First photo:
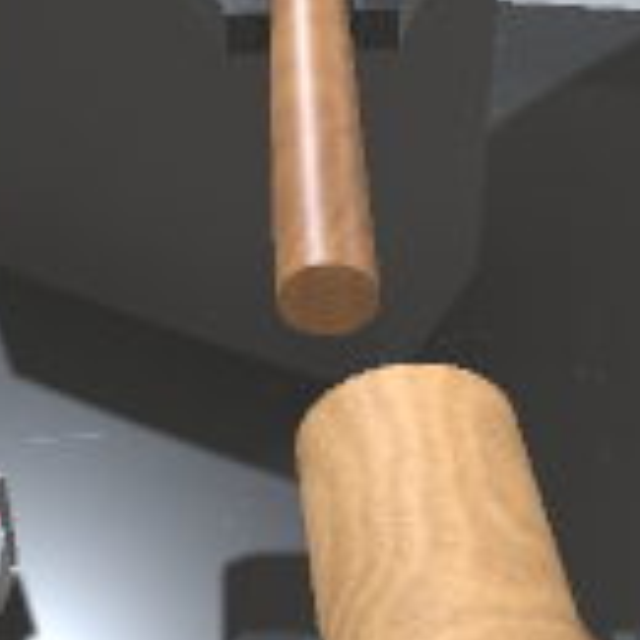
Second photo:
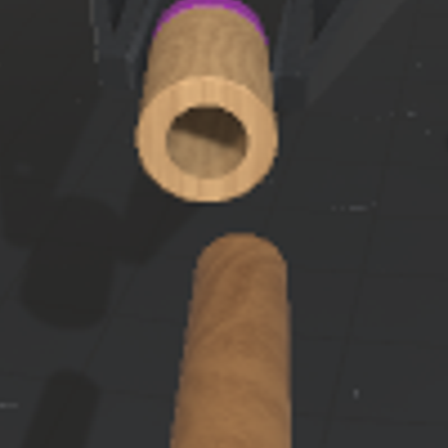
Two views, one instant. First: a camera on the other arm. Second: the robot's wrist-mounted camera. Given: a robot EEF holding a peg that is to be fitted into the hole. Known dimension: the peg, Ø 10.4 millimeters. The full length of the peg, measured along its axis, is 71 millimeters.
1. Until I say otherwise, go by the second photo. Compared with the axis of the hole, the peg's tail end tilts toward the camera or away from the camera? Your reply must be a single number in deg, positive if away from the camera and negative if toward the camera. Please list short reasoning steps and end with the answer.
Tip at [241, 271]
30 mm back along its center line: [233, 401]
If it were straight, that would be at [247, 423]
The difference has a component of 21.1 px toward the camera
At about 8.23 px/mm, that's 21.1 / 8.23 = 2.6 mm
Its tail end leans asin(2.6 / 30) = 5° that way, so its tip points away from the camera
=> -5
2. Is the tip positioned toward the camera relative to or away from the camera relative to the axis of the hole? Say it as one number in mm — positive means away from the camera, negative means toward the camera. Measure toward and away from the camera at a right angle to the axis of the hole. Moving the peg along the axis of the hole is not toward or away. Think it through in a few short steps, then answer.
The second photo: tip at [241, 271], hole at [207, 142]
The first photo: tip at [328, 306], hole at [406, 439]
Let g be the gap along the axis, d the offset away from the second photo's camera, and s the offset to the right in the second photo
s ≈ 4.1 mm
In the second photo it looks 15.2 mm out along the axis: 0.41 g + 0.91 d - 0.03 s = 15.2
In the first photo it looks 14.7 mm out along the axis: 0.72 g - 0.69 d + 0.12 s = 14.7
Solving: g = 25.1 mm, d = 5.6 mm
=> 5.6
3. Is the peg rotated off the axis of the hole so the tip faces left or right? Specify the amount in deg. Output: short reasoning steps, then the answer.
Tip at [241, 271]
30 mm back along its center line: [233, 401]
If it were straight, that would be at [247, 423]
The difference has a component of 13.7 px left
At about 10.79 px/mm, that's 13.7 / 10.79 = 1.3 mm
Its tail end leans asin(1.3 / 30) = 2° that way, so its tip points right
=> right, 2°
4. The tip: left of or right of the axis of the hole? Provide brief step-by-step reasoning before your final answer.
Tip at [241, 271], hole at [207, 142]
Gap along the axis ≈ 25.1 mm
Pushed straight in, it lands at [238, 179]
Its miss has a component of 30.8 px right
Scale that way ≈ 7.58 px/mm
Offset = 30.8 / 7.58 = 4.1 mm
=> right
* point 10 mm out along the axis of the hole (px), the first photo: [390, 362]
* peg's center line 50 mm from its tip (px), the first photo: [310, 35]
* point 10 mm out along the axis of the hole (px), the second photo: [206, 174]
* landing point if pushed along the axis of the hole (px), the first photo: [357, 486]
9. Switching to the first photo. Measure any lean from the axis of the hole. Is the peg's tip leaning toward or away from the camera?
It's leaning away from the camera.
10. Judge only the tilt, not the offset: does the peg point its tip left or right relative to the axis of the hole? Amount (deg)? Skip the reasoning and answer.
left, 3°
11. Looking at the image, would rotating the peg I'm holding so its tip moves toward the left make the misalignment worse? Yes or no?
Yes
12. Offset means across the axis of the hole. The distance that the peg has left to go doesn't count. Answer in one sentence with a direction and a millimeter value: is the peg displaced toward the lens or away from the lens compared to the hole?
It is displaced 4.9 mm away from the lens.
